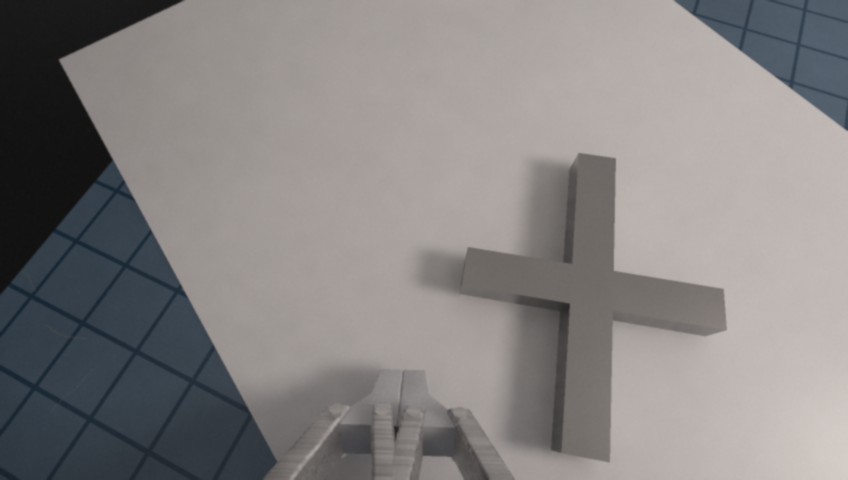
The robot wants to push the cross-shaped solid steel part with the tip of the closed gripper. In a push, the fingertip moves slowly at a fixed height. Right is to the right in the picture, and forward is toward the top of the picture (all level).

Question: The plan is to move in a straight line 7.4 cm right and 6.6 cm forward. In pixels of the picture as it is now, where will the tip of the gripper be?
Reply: [575, 225]

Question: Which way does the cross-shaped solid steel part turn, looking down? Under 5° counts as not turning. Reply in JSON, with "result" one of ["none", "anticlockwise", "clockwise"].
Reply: {"result": "clockwise"}
